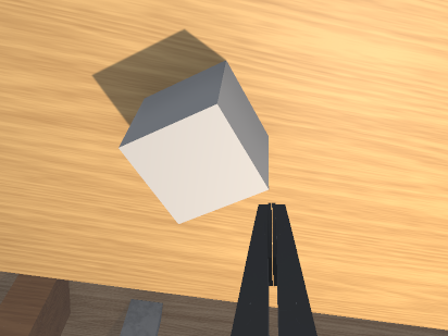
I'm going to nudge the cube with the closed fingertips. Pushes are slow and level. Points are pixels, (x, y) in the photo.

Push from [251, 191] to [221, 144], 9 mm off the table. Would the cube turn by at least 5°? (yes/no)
no

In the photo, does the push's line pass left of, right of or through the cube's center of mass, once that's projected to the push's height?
Through it

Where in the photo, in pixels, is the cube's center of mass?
[202, 141]

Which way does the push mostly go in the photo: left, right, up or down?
up
